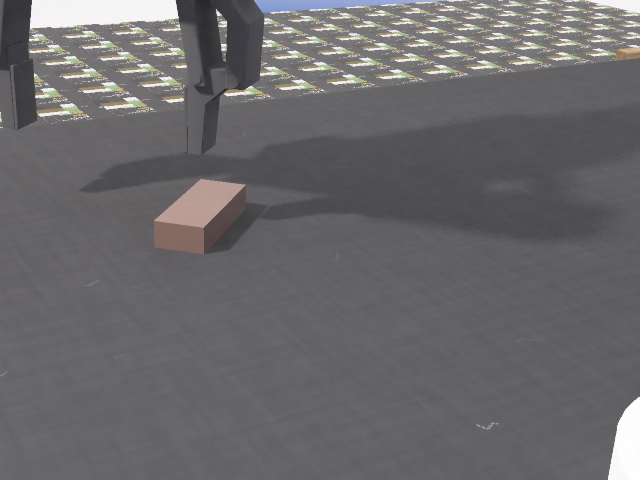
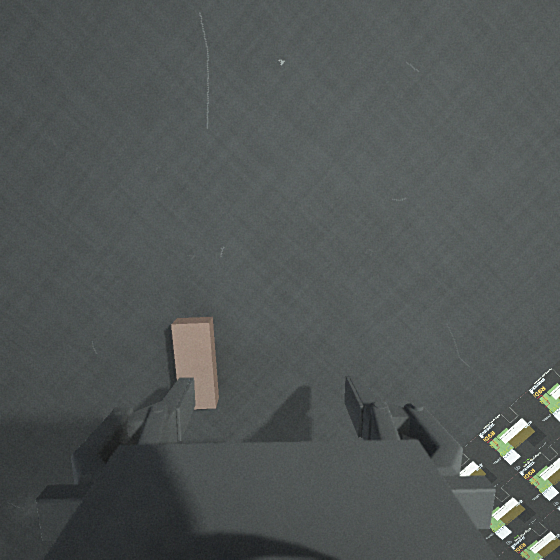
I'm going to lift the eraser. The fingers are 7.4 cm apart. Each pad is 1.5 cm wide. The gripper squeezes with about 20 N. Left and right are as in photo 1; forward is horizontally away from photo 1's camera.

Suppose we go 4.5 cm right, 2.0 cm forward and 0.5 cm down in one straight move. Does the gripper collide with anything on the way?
No
